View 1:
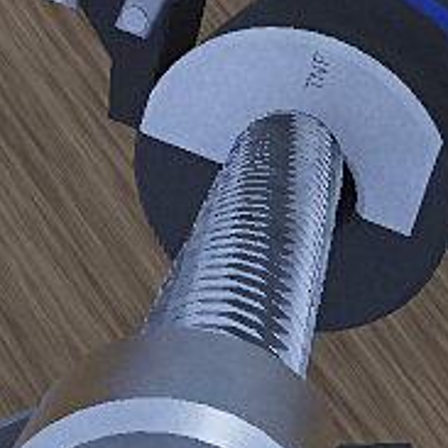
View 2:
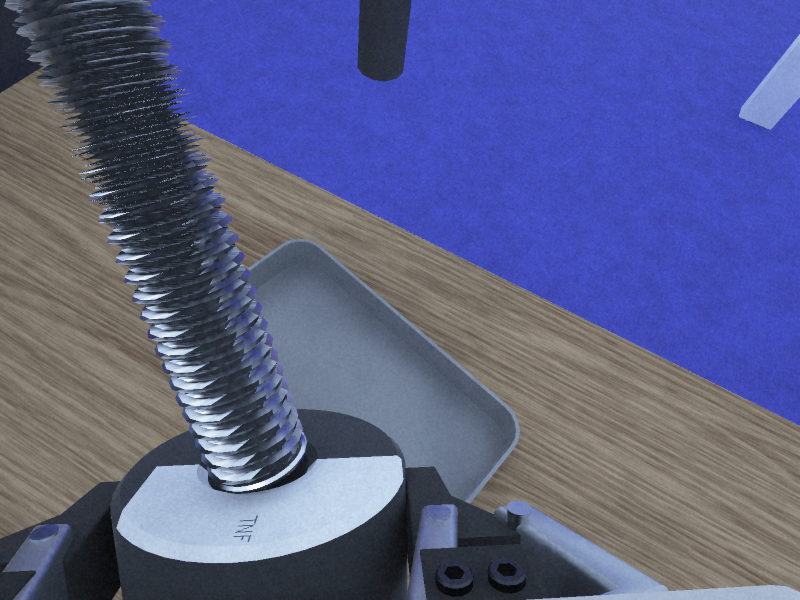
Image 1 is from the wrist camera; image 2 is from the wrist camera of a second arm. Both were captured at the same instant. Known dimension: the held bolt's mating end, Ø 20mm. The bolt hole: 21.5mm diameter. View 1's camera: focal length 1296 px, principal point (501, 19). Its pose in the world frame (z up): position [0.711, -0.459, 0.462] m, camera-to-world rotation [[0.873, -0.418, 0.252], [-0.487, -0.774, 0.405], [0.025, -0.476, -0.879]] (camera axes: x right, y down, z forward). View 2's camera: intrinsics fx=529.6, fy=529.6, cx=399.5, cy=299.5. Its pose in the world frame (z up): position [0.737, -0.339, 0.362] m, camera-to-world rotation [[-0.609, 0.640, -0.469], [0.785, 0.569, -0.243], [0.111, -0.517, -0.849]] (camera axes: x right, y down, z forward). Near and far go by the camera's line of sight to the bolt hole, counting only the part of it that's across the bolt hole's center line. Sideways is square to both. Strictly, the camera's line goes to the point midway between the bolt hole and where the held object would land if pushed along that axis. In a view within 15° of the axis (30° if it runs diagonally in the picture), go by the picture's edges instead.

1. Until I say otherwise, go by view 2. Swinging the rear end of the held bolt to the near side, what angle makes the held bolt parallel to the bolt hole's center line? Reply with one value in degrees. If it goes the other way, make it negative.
-8
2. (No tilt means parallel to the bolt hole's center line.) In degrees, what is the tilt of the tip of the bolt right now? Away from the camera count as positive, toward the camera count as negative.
+8°
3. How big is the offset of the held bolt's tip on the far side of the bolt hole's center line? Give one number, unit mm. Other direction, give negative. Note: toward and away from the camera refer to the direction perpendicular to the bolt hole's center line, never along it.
-8
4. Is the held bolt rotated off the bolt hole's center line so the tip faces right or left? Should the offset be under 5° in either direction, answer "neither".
Right
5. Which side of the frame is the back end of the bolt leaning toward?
Left
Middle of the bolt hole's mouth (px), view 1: (296, 194)
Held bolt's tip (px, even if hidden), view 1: (287, 162)
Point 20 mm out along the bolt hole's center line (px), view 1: (256, 246)
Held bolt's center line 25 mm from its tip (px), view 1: (271, 210)
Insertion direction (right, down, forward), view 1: [0.18, -0.31, 0.93]
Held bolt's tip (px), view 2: (261, 460)
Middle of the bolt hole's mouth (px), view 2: (258, 460)
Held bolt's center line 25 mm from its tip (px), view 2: (220, 354)
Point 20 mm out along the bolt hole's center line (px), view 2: (252, 373)
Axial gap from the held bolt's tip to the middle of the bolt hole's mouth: 4 mm
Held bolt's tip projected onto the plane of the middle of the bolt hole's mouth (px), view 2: (262, 479)
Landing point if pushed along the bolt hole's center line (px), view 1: (295, 152)
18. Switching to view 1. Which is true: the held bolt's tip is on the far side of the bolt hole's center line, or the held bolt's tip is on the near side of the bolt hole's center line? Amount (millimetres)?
Near side, 7 mm
